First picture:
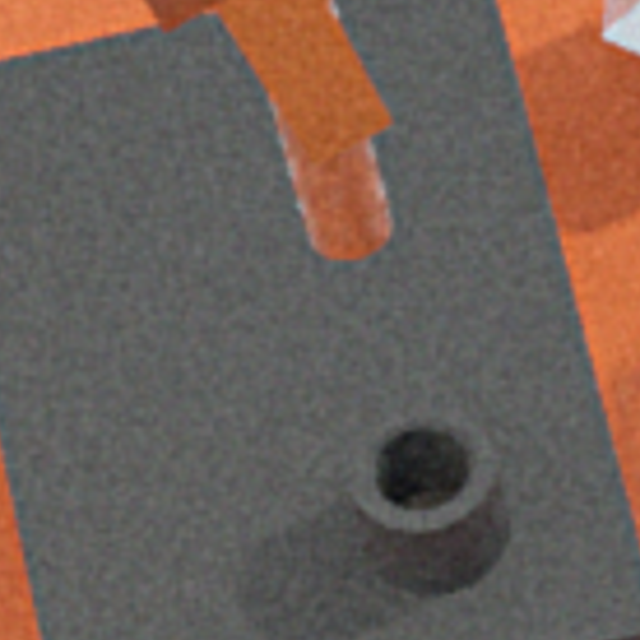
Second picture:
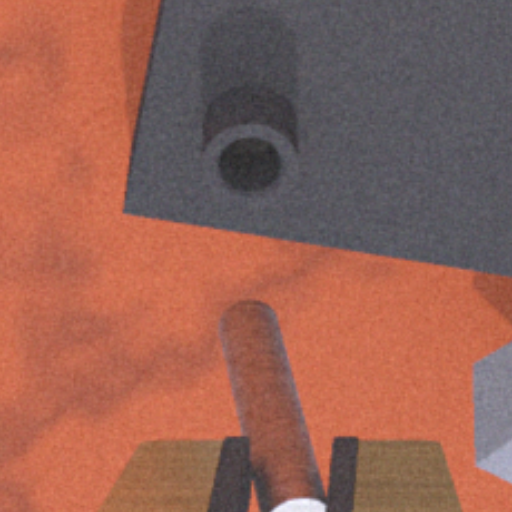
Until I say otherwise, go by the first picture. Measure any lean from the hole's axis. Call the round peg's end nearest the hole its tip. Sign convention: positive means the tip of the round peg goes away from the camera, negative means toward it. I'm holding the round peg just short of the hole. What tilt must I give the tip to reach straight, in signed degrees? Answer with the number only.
8.2

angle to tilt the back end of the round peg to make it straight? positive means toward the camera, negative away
+8.2°

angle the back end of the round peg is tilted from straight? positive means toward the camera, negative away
-8.2°

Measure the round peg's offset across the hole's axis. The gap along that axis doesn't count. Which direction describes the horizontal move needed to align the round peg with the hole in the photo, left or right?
Right

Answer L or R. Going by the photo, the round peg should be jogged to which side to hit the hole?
R
